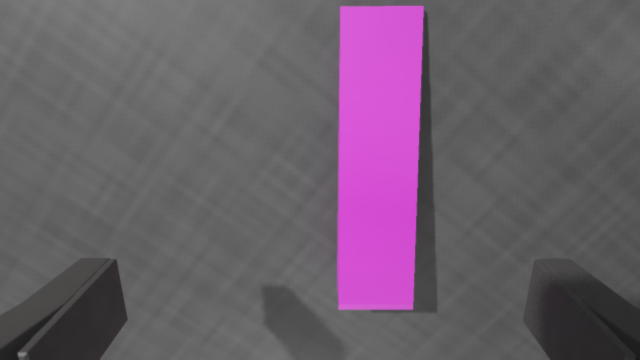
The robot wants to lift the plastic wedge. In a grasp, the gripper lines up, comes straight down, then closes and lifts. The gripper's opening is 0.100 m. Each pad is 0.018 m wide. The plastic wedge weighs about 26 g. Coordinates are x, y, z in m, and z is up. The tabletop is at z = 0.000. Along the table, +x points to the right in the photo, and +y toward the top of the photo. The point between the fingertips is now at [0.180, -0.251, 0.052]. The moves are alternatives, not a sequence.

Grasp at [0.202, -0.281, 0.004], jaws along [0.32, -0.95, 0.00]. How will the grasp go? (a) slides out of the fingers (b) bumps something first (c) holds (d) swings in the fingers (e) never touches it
b

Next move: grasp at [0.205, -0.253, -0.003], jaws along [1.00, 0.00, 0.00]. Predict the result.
A finger hits the table on the way in.

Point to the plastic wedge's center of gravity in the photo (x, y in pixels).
[375, 196]

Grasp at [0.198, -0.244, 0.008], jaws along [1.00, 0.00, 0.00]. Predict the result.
It's held firmly, and lifts cleanly.

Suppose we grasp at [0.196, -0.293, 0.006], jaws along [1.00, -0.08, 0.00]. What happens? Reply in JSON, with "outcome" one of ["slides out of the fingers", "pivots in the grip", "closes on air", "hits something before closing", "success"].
{"outcome": "closes on air"}

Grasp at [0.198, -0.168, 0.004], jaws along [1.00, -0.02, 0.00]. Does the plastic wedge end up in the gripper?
No.

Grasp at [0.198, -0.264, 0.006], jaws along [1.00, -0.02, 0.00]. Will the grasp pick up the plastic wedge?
Yes.

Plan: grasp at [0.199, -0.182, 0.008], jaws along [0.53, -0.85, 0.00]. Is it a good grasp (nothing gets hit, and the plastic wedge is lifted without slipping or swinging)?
No

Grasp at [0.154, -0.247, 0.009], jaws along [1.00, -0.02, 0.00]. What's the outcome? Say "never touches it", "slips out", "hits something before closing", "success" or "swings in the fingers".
hits something before closing

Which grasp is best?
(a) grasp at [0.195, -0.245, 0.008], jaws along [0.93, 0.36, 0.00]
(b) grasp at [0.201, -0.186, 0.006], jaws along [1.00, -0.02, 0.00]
(a)

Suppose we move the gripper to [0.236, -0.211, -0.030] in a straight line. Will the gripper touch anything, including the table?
Yes

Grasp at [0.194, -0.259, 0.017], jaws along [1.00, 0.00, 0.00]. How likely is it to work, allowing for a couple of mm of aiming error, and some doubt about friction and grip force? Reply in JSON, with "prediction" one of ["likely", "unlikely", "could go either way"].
{"prediction": "could go either way"}

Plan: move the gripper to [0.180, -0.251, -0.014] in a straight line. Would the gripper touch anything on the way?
Yes
